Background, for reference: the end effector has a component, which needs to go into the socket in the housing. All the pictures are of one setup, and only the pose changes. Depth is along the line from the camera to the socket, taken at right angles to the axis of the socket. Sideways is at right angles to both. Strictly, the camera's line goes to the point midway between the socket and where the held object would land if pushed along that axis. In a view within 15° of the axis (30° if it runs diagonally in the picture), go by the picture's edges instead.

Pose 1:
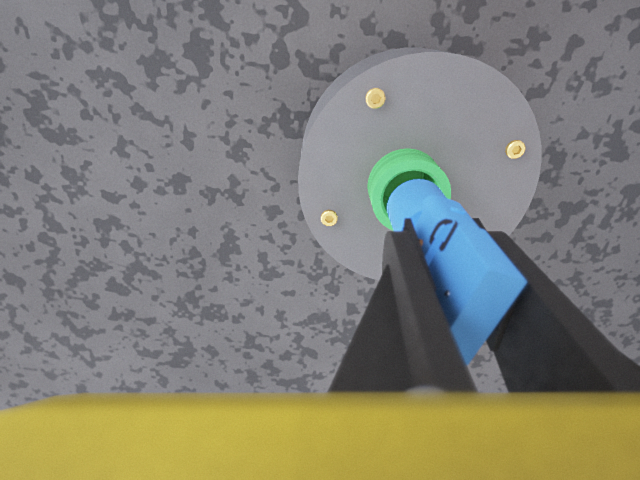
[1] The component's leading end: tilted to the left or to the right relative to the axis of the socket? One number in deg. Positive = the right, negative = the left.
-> 0

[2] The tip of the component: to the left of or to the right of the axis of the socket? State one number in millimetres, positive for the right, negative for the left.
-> 0

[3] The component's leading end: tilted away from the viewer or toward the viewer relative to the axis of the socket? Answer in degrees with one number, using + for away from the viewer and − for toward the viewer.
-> 0

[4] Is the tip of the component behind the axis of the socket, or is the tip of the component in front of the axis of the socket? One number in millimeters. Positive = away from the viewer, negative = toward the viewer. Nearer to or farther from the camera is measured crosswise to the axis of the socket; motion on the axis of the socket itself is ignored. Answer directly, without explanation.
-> 0

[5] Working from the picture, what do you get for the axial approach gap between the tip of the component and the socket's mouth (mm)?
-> 2 mm

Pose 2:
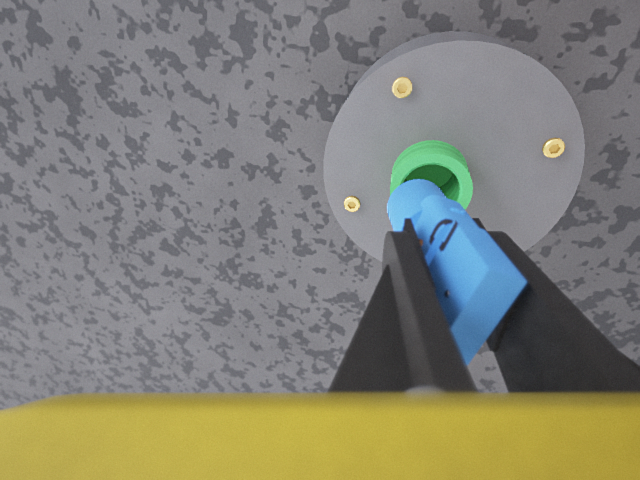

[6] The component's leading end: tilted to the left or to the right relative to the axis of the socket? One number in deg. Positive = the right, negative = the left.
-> -12

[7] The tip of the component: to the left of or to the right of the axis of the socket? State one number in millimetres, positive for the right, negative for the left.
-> -5

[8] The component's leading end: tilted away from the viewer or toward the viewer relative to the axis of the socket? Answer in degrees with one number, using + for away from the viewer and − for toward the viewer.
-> 2

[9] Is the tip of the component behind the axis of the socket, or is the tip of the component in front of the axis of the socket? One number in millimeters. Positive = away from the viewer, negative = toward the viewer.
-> 1

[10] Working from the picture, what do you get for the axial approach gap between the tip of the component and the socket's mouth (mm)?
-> 3 mm

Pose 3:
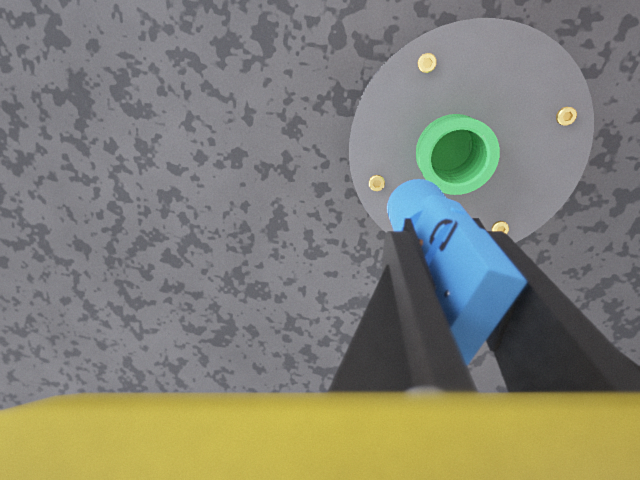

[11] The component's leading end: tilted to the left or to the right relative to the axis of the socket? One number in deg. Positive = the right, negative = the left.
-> -6

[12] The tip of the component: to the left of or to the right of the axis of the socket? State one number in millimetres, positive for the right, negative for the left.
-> -14

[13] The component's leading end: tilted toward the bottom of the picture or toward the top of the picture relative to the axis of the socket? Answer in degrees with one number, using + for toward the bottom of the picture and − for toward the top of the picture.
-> -5

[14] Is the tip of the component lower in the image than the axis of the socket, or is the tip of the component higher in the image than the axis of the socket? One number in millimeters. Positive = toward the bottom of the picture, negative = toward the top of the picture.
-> 10

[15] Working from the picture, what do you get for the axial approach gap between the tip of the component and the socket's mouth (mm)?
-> 12 mm

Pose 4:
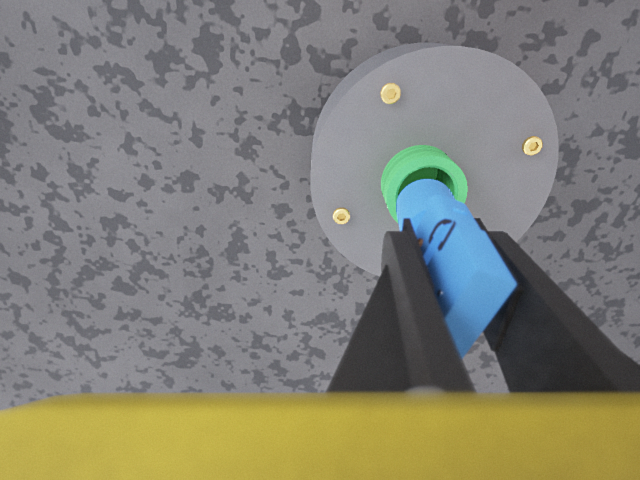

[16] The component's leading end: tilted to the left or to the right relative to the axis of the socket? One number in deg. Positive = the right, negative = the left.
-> 4

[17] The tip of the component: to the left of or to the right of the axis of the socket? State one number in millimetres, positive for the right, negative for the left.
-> -2

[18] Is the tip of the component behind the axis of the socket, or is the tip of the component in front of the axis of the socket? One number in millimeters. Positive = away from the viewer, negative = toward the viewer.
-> 1

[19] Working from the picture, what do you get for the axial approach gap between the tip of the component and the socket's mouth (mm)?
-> 1 mm

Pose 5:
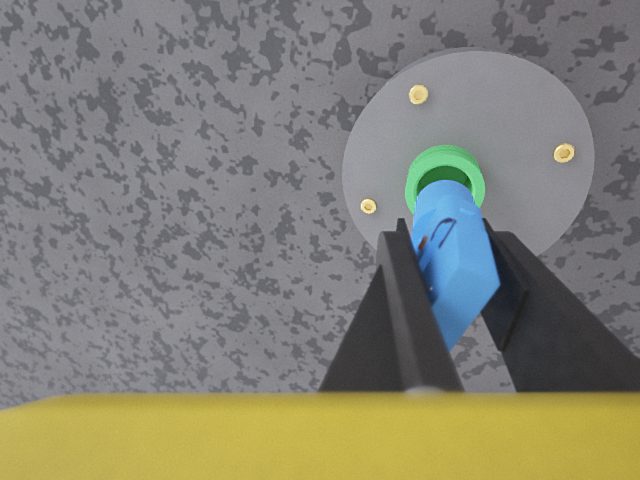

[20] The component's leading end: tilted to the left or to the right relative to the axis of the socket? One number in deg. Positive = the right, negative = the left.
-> 0

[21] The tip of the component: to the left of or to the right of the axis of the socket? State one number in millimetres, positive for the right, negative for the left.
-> 0

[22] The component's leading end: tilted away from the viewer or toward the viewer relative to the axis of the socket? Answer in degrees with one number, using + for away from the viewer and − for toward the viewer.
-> 0

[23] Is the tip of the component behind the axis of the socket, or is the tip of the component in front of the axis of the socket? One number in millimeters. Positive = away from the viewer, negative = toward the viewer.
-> 0

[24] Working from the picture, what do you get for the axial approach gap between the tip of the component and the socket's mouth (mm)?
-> 8 mm
